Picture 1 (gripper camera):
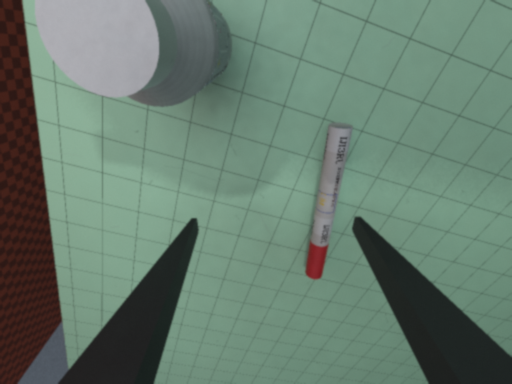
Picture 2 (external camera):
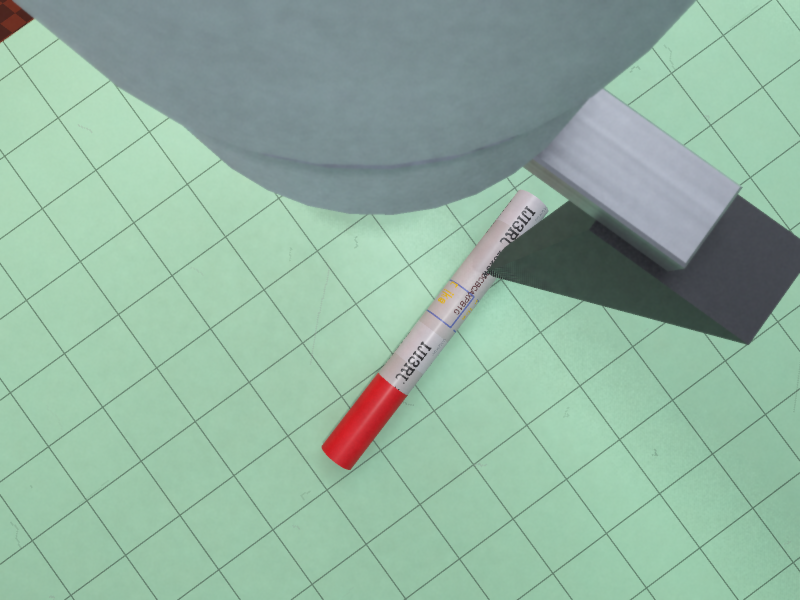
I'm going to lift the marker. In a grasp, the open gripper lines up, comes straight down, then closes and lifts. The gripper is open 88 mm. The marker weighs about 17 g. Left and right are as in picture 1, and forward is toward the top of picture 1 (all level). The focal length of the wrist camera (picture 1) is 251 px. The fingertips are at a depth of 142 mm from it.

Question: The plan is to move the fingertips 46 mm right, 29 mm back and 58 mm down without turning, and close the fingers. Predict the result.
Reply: It's held firmly, and lifts cleanly.

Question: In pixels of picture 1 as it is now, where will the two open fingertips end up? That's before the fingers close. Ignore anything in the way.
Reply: (271, 209) and (378, 209)

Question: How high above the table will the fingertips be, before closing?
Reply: 5 mm

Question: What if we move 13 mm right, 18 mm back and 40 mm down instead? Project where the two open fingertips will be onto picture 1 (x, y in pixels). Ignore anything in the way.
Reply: (229, 210) and (348, 209)

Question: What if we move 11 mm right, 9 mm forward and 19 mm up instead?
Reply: (210, 233) and (392, 231)
